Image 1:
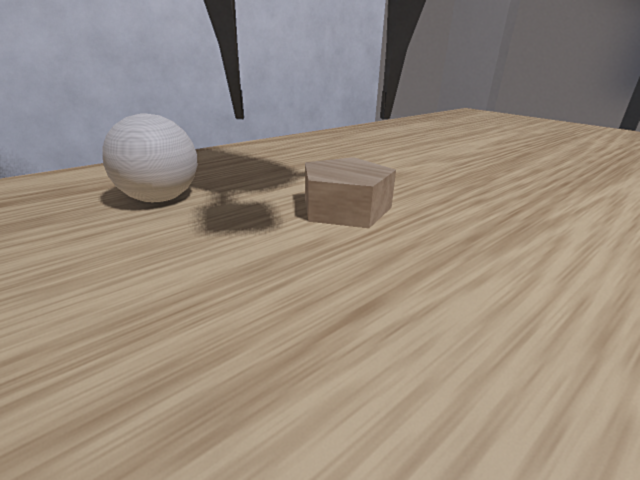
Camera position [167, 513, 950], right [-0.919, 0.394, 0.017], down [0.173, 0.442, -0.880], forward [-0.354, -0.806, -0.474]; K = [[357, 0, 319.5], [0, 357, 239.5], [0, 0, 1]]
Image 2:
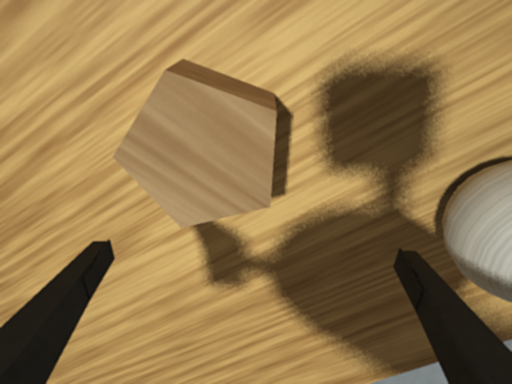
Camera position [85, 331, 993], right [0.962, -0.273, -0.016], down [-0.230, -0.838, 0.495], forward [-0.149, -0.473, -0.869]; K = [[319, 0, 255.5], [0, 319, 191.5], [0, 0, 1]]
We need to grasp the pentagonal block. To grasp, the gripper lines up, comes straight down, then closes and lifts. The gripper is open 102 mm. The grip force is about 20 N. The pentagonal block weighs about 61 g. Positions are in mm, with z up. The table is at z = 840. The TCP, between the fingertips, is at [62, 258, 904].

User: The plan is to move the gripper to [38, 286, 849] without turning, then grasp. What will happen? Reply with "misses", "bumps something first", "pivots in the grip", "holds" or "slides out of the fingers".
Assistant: holds

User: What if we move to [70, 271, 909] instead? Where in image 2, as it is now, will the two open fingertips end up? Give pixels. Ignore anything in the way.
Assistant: [109, 222] and [424, 232]

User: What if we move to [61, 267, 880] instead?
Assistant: [123, 196] and [370, 203]

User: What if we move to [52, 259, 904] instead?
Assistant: [86, 252] and [367, 260]
